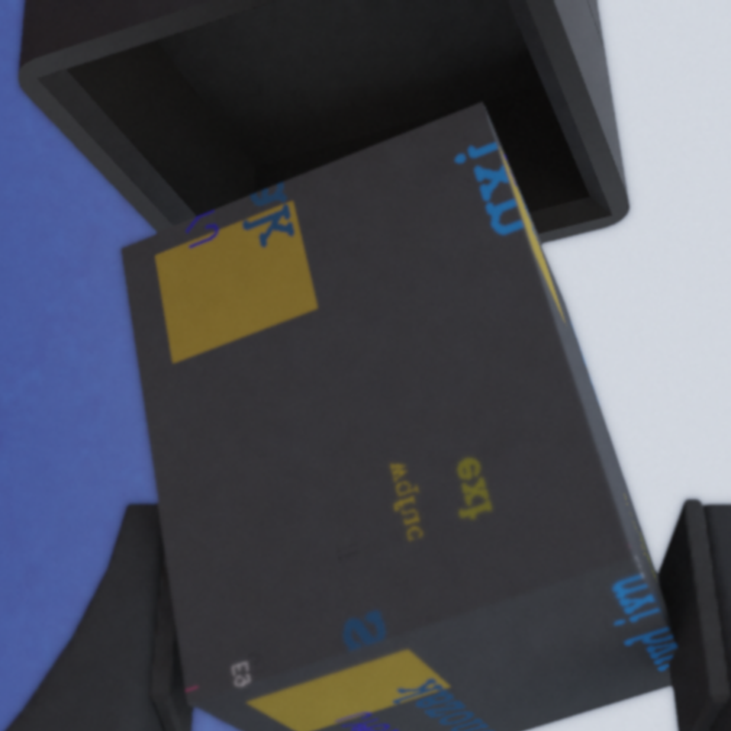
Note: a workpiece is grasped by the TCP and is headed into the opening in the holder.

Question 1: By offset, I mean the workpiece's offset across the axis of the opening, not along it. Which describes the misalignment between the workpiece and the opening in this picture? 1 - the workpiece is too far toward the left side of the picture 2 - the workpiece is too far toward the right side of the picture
2
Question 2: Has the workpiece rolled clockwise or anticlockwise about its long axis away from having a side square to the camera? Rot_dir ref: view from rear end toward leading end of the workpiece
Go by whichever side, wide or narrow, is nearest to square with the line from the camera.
Anticlockwise
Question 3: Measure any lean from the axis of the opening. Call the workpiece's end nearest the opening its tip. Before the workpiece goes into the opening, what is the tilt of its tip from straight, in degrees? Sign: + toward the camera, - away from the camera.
-3°
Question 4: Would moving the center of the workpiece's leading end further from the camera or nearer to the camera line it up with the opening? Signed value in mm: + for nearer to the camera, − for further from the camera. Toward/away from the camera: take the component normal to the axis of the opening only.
4
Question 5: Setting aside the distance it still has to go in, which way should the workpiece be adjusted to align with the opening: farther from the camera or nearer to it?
Nearer
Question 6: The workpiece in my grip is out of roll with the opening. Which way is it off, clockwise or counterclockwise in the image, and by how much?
Clockwise, by 2°.
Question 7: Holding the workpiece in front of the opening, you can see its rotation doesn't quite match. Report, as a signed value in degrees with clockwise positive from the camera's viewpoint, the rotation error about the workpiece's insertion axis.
+2 degrees
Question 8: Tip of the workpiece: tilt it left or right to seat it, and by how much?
Right by 9°
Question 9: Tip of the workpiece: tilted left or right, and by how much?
Left by 9°
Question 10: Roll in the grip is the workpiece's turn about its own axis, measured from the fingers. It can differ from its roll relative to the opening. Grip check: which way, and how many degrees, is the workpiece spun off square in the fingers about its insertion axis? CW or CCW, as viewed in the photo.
CCW 19°
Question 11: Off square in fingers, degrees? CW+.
-19°
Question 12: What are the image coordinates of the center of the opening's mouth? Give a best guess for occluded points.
[350, 152]
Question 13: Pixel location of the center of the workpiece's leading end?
[362, 276]
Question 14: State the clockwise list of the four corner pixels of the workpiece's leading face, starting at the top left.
[119, 247], [482, 101], [565, 300], [270, 409]
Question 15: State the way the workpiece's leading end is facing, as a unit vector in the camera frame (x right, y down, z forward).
[-0.21, -0.85, 0.48]
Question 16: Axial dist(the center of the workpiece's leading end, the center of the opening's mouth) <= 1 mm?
No
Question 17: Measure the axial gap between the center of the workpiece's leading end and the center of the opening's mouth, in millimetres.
13
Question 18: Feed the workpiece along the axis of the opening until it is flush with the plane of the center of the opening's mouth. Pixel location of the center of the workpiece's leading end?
[356, 174]
